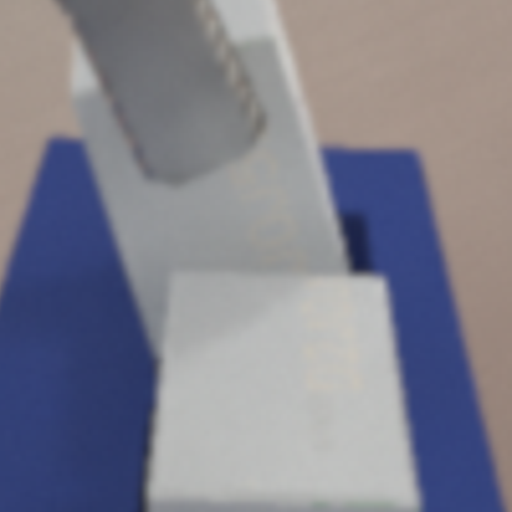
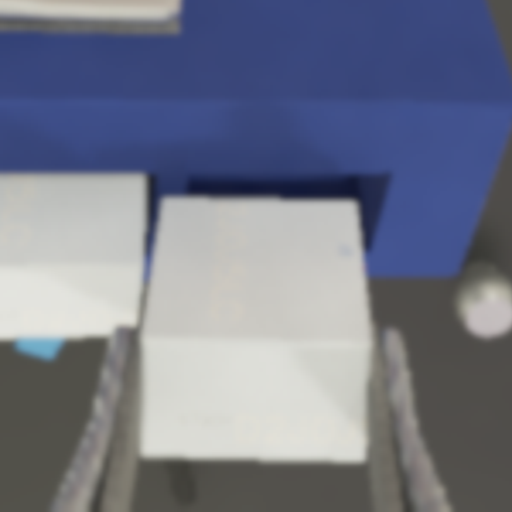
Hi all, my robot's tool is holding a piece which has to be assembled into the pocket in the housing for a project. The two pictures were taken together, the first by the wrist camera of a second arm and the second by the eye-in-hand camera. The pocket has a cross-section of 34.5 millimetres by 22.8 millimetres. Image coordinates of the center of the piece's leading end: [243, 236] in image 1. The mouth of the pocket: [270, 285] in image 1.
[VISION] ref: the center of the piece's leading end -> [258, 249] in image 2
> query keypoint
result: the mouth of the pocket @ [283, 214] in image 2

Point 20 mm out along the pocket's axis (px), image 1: [277, 101]
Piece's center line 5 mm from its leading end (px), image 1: [229, 193]
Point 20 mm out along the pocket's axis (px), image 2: [295, 337]
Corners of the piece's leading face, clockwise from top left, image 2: [166, 198], [352, 202], [348, 299], [166, 295]
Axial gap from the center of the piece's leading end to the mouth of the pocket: 8 mm
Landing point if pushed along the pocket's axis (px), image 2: [255, 204]
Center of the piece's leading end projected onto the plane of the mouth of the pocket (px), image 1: [240, 310]

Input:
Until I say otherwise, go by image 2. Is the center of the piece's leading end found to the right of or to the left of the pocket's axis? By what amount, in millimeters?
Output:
Left, 5 mm

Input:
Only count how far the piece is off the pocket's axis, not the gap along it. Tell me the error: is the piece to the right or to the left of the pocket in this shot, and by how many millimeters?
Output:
To the left, 5 millimeters

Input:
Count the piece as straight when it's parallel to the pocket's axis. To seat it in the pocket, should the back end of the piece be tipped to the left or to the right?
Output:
right

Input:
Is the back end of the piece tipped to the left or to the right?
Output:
left

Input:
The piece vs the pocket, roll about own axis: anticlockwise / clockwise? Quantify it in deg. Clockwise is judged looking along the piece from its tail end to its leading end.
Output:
Anticlockwise, 5°

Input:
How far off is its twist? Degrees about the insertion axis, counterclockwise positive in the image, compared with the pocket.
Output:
+5

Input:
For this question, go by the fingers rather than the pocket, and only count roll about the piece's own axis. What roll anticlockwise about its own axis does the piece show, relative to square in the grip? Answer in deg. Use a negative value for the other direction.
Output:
0

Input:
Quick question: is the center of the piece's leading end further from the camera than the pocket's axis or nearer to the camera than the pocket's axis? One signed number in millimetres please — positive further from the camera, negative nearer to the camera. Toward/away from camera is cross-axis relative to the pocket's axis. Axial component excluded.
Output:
-4

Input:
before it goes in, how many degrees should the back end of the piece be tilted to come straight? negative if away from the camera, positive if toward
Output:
-19°

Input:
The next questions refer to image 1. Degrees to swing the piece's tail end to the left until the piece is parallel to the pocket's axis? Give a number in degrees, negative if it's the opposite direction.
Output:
-18

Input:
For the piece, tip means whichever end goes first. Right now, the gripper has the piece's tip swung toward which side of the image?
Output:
Right
